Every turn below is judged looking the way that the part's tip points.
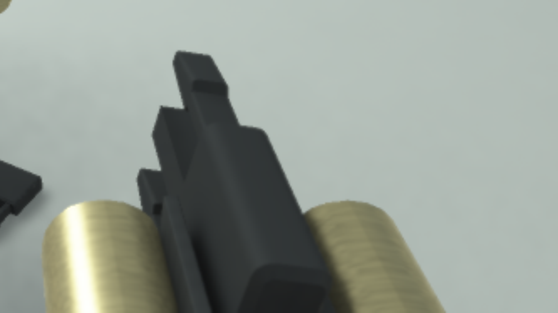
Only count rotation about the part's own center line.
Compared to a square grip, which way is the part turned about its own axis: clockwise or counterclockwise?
clockwise
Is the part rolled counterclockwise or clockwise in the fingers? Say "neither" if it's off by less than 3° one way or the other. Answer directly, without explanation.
clockwise
